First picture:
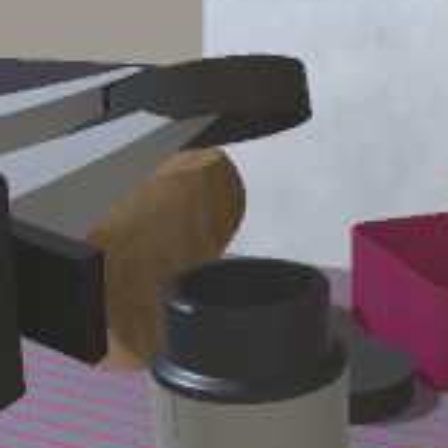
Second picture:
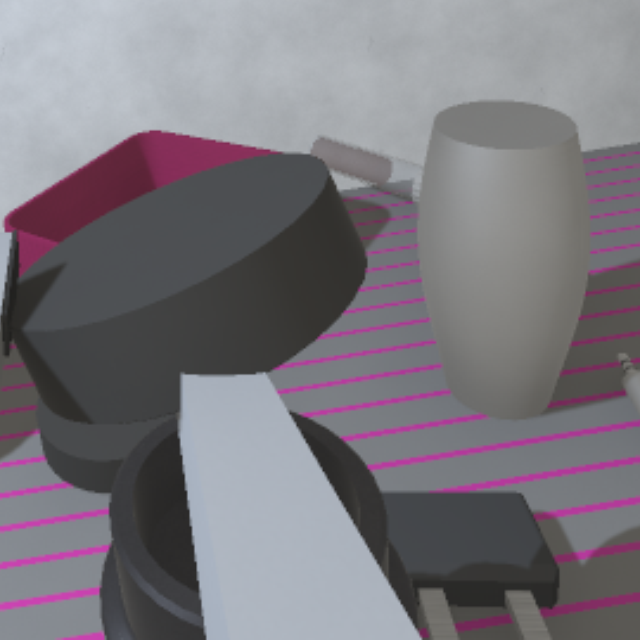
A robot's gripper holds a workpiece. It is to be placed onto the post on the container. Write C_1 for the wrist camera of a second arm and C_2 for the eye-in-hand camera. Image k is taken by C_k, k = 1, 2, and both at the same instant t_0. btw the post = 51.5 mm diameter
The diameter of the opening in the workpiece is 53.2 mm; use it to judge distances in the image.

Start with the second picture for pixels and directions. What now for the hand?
Tilt the workpiece's top 18 deg right and 12 deg towards the camera, pivoting on its leading end. Shift the workpiece 4 mm right and 6 mm away from the camera. Then guide it straight on.
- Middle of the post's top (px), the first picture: [244, 282]
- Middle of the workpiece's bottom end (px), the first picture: [213, 131]
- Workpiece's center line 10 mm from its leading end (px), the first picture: [209, 97]
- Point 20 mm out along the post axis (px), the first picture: [242, 218]
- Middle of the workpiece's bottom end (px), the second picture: [197, 311]
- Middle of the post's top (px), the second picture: [242, 496]
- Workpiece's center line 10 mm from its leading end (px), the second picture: [171, 257]
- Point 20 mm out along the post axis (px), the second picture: [233, 411]
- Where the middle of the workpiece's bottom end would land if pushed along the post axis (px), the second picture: [222, 526]
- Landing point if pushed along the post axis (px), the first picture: [220, 286]
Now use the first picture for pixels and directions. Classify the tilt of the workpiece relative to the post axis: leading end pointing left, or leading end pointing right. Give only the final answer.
Right
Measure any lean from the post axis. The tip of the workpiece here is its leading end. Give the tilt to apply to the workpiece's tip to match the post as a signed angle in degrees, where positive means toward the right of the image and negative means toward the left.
-6°
